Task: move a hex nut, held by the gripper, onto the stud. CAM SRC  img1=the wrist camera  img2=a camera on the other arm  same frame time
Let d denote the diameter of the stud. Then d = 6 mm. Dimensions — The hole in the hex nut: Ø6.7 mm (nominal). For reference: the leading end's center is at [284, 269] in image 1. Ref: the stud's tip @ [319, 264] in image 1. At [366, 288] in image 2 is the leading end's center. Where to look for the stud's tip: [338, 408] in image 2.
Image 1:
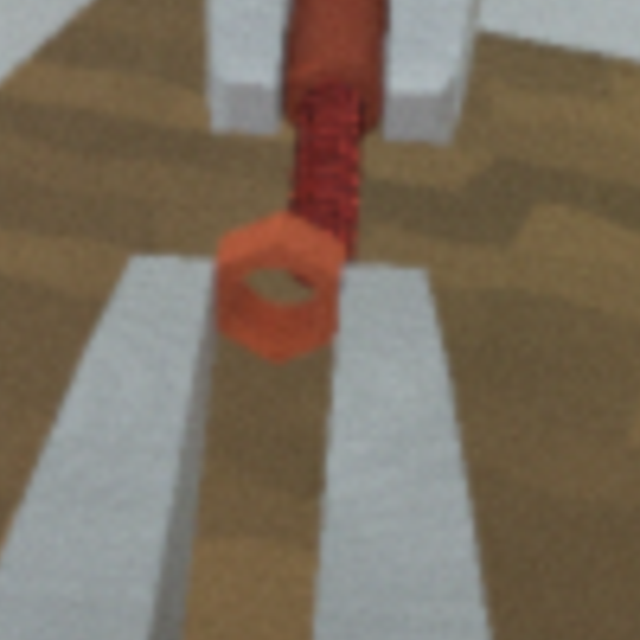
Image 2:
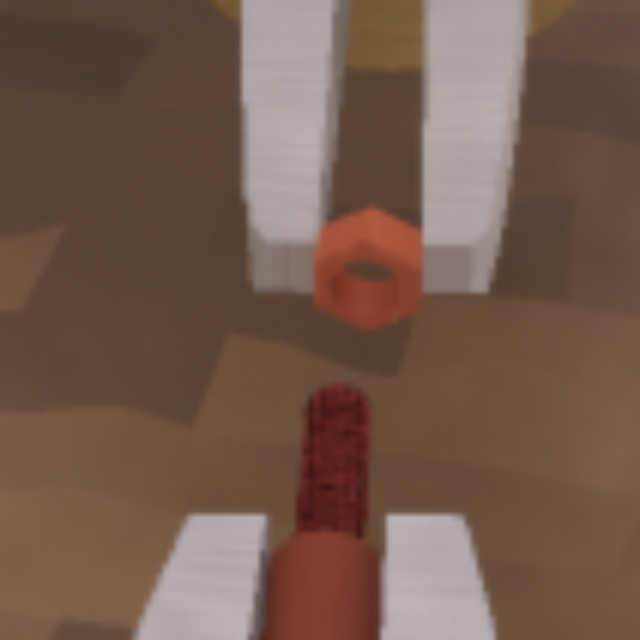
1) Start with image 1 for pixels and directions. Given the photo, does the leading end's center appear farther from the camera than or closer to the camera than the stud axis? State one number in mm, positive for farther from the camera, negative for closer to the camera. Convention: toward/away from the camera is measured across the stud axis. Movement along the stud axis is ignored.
-6.9

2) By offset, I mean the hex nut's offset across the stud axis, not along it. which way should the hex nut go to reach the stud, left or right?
right

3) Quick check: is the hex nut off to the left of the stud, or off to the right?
It's off to the left.

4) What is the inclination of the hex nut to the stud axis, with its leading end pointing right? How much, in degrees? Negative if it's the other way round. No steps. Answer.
4

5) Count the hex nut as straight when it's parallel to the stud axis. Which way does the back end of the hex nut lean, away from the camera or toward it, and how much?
Toward the camera, 7 degrees.

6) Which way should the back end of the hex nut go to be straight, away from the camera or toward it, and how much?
Away from the camera, 7 degrees.
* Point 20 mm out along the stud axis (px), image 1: [305, 430]
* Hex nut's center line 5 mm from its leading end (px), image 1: [276, 303]
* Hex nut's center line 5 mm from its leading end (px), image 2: [371, 254]
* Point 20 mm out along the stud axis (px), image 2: [346, 288]
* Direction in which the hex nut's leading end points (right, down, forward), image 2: [-0.06, 0.51, -0.86]
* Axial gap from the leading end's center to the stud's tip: 9.2 mm
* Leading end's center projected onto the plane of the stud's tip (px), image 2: [363, 345]
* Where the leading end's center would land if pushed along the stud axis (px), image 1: [292, 196]

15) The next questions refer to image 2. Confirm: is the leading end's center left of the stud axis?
No

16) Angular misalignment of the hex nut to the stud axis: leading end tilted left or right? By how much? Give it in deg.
3° left
